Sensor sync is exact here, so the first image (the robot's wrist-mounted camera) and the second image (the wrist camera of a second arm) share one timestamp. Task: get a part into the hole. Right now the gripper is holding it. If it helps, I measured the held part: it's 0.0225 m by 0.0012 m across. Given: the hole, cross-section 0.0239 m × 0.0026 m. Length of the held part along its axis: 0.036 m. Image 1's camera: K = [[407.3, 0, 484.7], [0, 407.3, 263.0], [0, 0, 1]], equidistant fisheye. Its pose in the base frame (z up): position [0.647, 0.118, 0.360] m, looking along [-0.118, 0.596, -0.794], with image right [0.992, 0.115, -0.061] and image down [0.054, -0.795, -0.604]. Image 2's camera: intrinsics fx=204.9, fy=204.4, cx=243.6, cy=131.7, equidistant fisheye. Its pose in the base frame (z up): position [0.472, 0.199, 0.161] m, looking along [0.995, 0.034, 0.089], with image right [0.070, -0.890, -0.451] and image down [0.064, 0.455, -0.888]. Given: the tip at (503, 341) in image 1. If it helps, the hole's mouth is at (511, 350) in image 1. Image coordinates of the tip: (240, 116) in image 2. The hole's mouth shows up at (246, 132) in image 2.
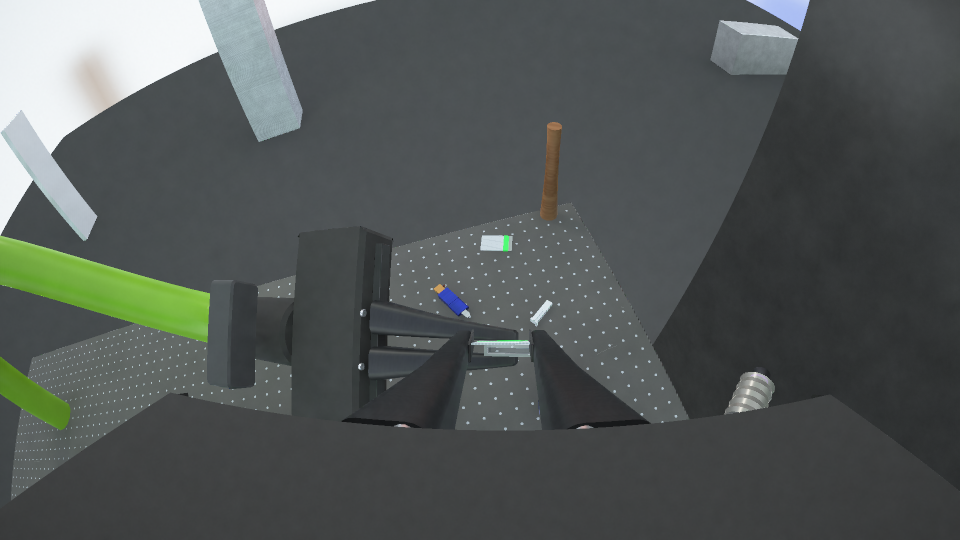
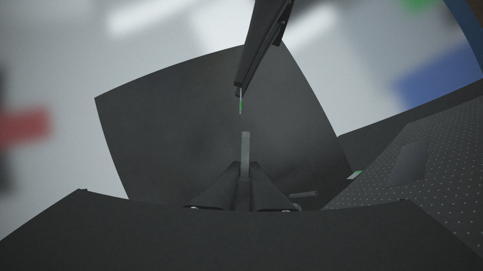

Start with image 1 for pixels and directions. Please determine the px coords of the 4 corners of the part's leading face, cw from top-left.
(479, 340), (527, 340), (527, 342), (479, 343)
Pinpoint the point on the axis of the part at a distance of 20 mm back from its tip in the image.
(501, 342)
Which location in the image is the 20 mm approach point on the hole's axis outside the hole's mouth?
(509, 353)
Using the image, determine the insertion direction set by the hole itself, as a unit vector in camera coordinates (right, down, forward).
[0.11, 0.15, 0.98]
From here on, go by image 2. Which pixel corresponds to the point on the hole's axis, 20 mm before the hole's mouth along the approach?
(246, 108)
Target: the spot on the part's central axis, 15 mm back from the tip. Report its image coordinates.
(240, 98)
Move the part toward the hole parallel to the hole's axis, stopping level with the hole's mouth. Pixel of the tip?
(239, 132)
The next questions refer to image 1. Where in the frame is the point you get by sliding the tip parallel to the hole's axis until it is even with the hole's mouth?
(505, 340)
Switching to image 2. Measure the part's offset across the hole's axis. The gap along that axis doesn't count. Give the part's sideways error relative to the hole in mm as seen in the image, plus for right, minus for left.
-5 mm
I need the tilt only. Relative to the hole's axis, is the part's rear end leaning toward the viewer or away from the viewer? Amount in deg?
2° away
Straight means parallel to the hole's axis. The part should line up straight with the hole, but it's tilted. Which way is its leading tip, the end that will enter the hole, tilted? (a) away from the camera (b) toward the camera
b
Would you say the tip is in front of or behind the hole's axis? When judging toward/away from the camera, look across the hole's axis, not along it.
in front
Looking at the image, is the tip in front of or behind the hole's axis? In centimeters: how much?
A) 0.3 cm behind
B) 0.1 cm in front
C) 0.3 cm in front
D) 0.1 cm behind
C
